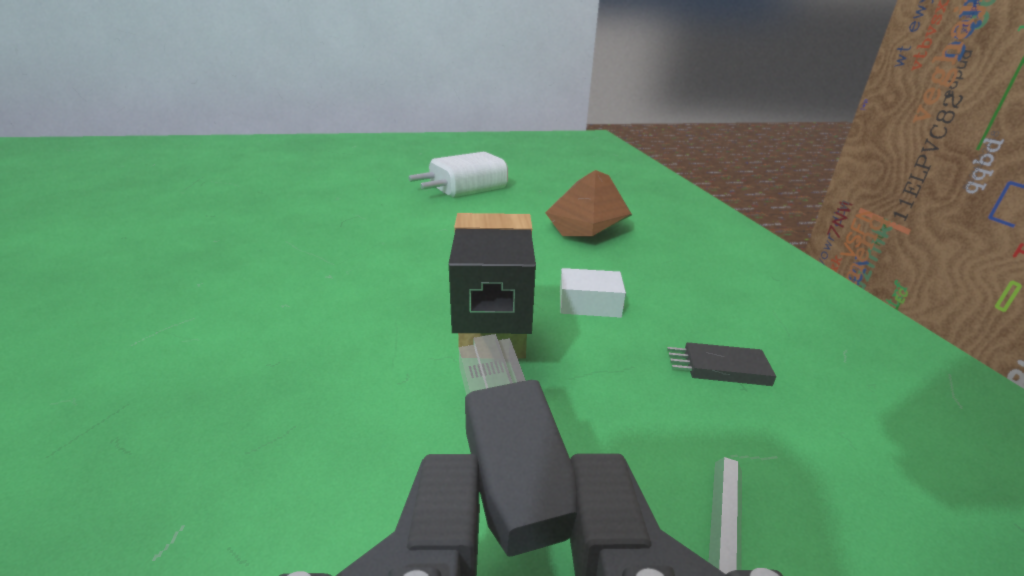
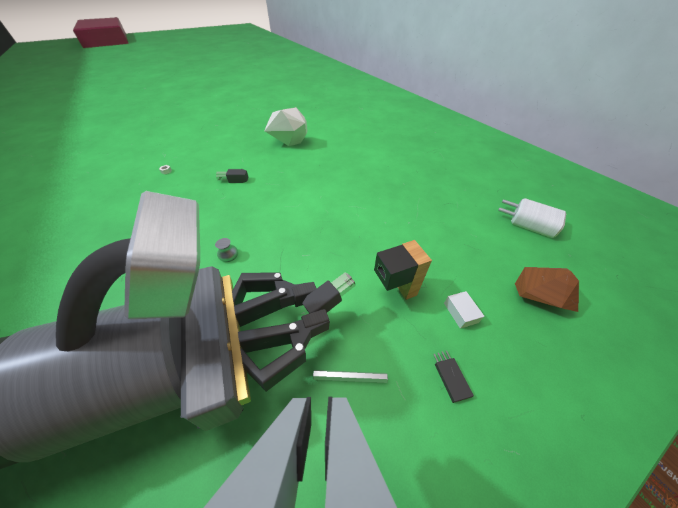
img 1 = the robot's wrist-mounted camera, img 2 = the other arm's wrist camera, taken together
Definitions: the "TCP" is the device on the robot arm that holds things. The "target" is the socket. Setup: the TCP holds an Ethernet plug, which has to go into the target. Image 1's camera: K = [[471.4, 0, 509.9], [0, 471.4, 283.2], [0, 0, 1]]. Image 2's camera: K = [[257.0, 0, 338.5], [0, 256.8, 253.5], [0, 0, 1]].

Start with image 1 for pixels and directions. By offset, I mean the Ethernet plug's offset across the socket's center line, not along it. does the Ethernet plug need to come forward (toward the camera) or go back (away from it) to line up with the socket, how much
back, 3 mm

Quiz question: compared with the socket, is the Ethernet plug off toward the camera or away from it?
Toward it

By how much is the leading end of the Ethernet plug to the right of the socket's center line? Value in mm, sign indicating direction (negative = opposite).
-2

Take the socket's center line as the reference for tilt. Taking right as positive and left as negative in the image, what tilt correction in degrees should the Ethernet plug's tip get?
15.1°

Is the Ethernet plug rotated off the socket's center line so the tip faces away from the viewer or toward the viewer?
Toward
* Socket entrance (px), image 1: (492, 300)
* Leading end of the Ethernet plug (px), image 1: (484, 352)
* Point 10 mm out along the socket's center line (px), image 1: (491, 321)
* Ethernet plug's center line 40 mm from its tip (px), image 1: (540, 531)
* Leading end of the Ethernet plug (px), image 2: (350, 278)
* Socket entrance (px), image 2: (381, 272)
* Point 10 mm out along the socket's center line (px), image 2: (370, 275)
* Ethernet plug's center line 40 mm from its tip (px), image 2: (308, 310)
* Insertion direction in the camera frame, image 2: [0.93, -0.28, 0.25]
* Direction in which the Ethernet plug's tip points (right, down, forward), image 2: [0.78, -0.56, 0.26]
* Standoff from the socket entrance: 27 mm
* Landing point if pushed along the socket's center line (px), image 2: (381, 268)
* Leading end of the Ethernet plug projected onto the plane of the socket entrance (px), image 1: (487, 291)

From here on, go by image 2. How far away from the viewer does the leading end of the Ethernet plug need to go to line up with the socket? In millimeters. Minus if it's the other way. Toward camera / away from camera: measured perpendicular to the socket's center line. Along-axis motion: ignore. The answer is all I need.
2

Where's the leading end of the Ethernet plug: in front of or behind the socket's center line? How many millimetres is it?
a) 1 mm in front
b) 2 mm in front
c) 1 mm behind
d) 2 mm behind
b
